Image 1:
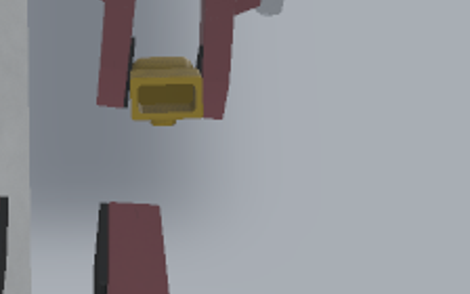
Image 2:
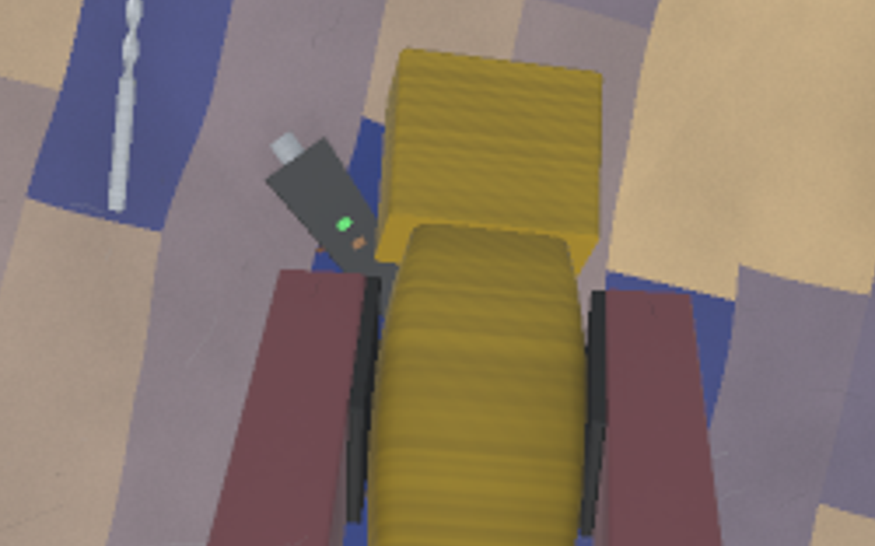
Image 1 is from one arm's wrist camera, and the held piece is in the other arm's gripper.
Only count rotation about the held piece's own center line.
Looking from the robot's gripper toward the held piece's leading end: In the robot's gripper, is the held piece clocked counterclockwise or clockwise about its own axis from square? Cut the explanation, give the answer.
clockwise
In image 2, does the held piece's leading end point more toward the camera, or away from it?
away
